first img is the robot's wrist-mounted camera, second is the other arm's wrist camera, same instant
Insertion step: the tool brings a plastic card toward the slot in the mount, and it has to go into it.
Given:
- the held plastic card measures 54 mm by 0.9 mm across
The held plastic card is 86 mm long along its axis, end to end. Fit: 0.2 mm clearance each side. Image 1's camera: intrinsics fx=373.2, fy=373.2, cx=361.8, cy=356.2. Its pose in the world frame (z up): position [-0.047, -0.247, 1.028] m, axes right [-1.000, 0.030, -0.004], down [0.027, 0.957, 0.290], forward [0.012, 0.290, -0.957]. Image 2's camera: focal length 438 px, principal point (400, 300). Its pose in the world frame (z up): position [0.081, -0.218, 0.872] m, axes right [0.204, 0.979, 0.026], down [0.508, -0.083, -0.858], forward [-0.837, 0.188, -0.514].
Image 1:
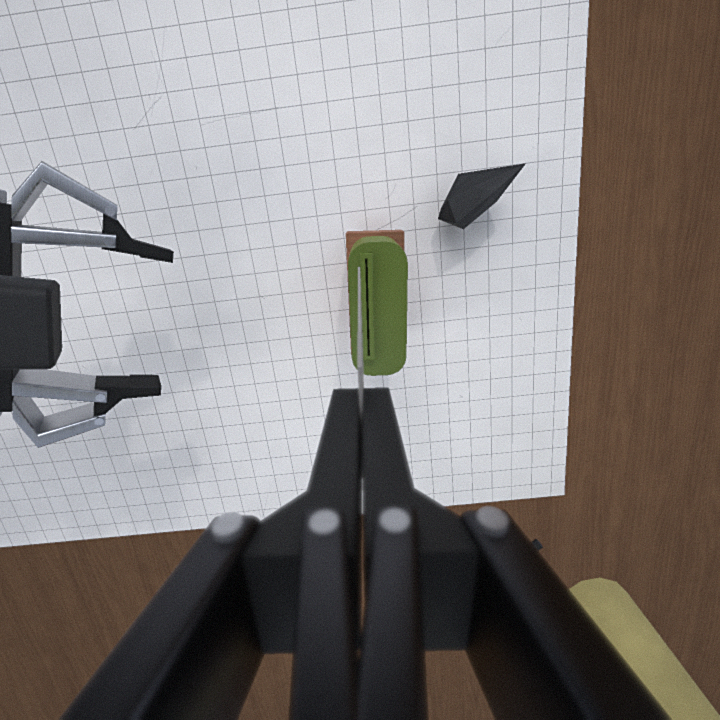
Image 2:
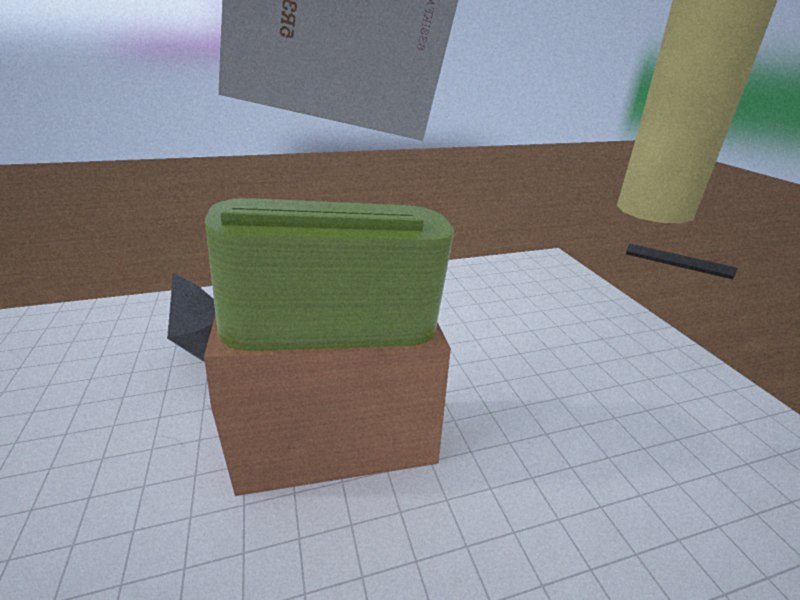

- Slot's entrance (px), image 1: (367, 309)
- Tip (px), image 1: (361, 322)
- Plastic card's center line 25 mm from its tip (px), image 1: (361, 347)
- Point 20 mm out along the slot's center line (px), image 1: (368, 320)
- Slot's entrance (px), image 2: (326, 212)
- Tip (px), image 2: (327, 119)
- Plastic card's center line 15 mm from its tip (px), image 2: (337, 56)
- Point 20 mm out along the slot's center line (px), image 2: (329, 143)
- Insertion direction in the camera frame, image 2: [-0.11, 0.86, 0.50]
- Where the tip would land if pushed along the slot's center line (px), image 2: (324, 216)
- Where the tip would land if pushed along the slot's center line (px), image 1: (361, 308)
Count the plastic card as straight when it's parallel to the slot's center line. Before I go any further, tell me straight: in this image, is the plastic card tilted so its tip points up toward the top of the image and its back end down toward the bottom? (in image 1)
Yes
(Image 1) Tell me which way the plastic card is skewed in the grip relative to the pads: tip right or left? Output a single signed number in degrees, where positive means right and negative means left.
0
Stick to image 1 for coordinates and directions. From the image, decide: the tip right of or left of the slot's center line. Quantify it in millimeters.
3.5 mm left
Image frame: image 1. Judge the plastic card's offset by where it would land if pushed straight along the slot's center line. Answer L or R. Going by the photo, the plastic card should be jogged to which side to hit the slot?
R
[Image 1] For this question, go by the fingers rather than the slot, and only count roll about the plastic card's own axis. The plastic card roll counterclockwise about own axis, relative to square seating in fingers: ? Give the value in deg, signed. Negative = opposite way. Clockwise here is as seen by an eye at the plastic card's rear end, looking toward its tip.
0
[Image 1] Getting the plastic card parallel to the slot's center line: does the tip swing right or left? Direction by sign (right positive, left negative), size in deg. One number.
1
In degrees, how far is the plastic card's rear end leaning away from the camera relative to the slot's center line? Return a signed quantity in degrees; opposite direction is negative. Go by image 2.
1
